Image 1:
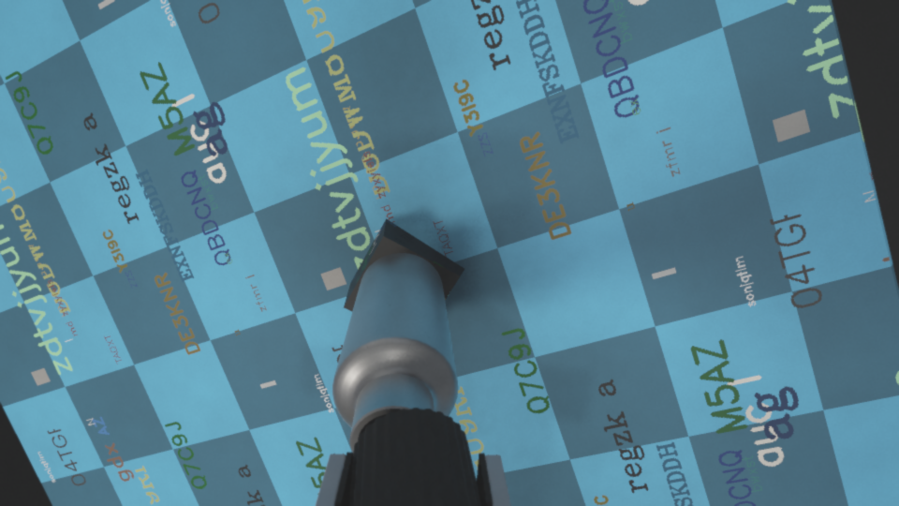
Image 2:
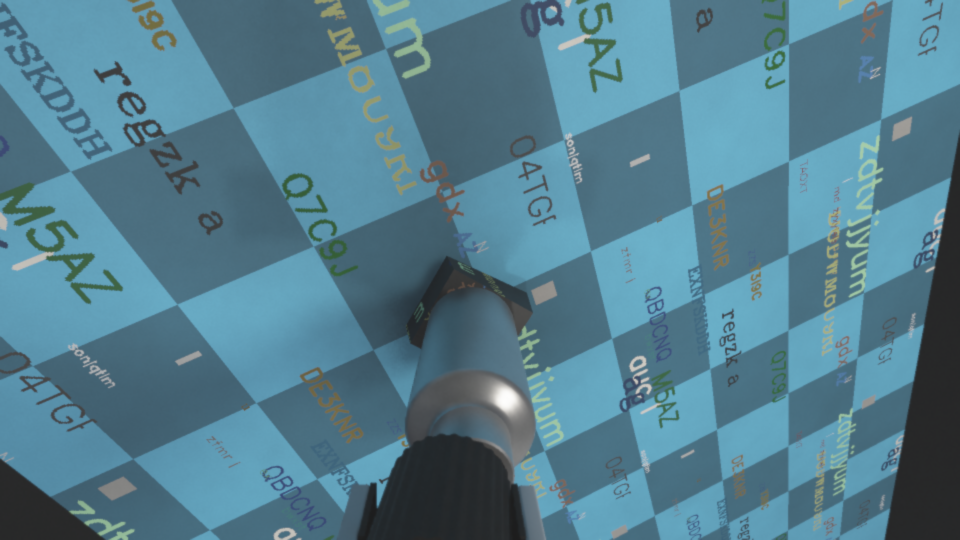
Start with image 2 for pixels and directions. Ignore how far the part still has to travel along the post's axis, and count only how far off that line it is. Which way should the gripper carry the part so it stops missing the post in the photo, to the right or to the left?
It should carry it to the right.
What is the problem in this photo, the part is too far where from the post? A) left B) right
A
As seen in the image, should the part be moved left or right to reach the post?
Right
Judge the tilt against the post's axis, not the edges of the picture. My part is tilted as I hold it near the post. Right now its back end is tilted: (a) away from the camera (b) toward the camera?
b
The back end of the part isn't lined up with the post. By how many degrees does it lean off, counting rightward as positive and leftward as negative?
-3.4°
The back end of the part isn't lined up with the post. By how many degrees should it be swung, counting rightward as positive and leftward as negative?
+3.4°
